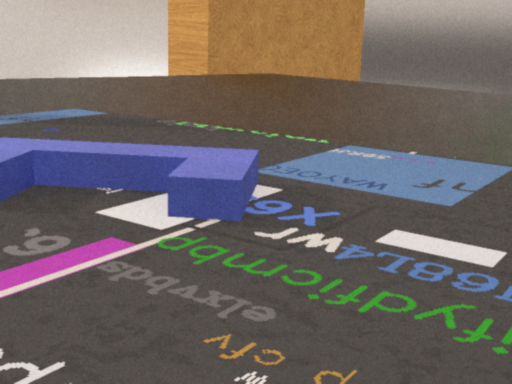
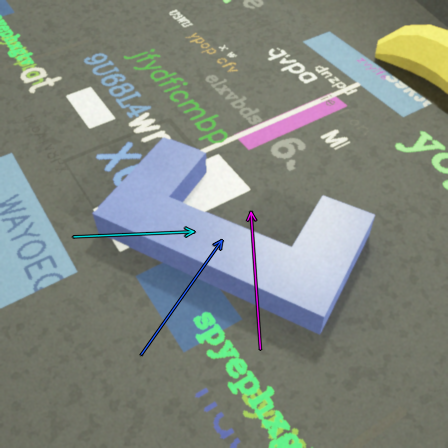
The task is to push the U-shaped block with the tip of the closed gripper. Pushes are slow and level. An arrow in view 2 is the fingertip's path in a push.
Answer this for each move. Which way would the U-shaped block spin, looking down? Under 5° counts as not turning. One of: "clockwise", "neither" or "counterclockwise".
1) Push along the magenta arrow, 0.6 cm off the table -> counterclockwise
